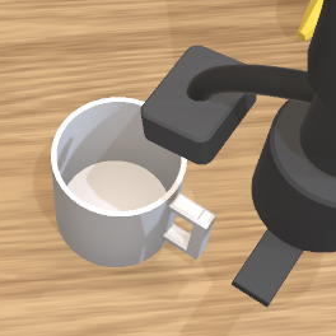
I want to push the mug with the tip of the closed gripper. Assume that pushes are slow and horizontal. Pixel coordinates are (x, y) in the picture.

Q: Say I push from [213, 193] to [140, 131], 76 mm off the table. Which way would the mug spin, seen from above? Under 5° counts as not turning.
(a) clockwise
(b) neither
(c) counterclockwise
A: c
